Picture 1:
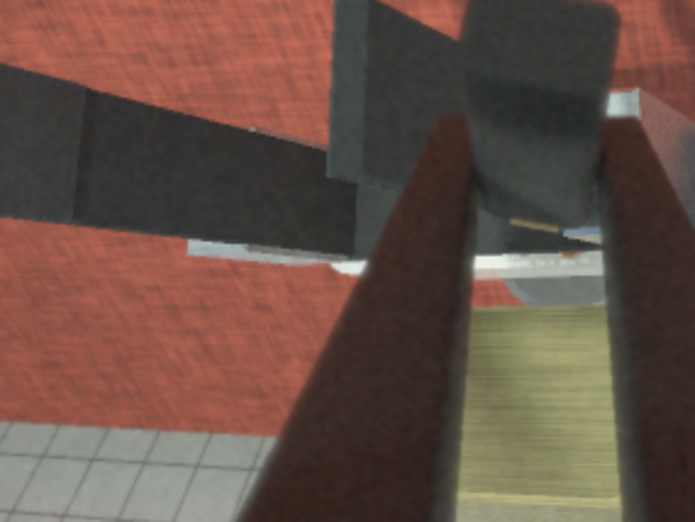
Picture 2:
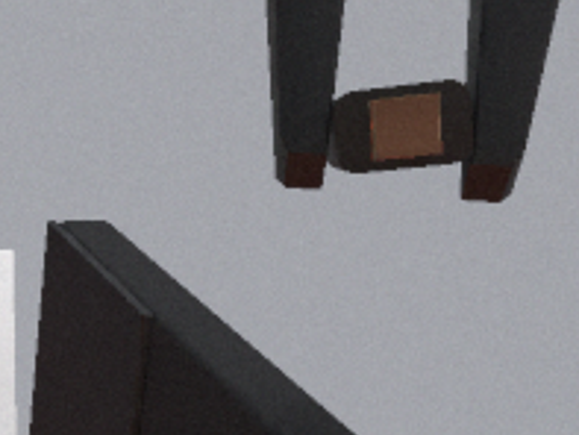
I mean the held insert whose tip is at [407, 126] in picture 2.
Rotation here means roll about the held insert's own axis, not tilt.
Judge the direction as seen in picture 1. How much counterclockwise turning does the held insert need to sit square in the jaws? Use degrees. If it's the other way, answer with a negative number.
10.5

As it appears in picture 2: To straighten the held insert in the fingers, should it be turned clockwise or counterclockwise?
Clockwise

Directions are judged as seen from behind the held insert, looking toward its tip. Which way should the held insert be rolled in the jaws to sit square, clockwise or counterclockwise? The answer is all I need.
Counterclockwise

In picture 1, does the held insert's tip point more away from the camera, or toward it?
Away
